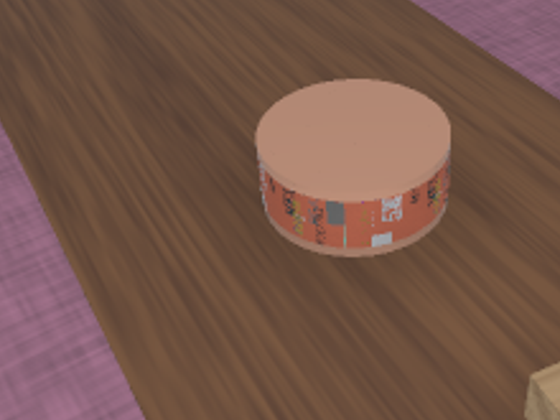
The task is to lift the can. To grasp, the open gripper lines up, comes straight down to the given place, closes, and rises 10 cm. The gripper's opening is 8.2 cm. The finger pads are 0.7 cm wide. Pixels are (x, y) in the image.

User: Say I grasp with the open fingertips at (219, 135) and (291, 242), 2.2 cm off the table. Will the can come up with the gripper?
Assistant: No.
